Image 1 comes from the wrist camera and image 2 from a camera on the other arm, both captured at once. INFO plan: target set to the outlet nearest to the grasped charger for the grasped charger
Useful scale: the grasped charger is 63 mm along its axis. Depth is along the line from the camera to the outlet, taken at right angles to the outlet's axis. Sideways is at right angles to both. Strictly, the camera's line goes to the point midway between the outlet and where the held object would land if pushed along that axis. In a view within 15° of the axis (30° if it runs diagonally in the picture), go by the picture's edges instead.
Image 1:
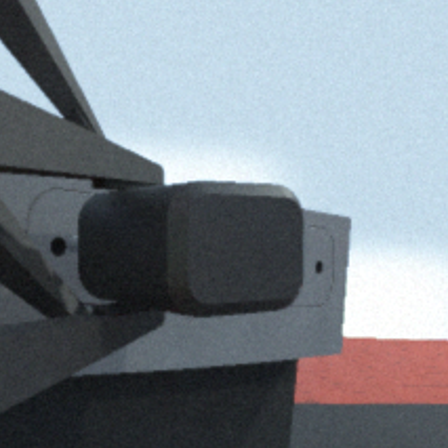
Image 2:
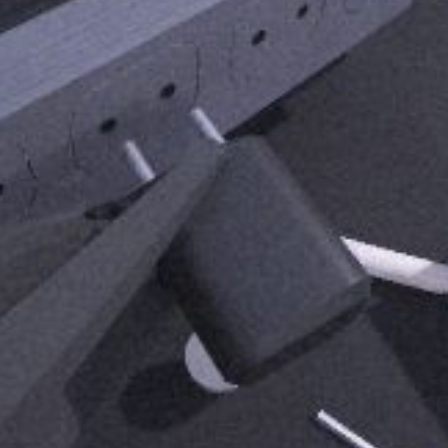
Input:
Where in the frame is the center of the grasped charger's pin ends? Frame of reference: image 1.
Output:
[105, 244]

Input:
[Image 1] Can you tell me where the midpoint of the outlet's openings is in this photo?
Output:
[86, 249]

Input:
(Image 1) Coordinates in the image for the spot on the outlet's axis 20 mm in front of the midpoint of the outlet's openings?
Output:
[129, 251]

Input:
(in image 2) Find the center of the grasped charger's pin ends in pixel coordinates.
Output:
[160, 129]

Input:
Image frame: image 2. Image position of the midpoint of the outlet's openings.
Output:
[138, 109]

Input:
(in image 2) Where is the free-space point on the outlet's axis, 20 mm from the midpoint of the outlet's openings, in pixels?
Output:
[187, 159]

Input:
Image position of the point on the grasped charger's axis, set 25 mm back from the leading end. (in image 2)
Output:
[211, 205]

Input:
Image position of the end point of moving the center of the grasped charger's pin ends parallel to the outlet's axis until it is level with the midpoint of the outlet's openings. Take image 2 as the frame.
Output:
[137, 106]

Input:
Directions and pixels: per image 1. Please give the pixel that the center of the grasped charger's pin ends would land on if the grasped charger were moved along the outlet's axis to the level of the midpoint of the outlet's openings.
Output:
[85, 244]

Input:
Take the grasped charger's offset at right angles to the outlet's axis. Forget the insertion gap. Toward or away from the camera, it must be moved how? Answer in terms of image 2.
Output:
Away from the camera

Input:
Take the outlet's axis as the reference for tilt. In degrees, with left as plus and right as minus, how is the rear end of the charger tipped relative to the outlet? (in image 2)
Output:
+9°

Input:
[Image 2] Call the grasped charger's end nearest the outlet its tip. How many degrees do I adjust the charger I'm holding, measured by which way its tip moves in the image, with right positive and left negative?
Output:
-9°

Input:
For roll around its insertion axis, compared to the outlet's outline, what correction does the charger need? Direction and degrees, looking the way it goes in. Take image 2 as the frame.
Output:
Clockwise 5°
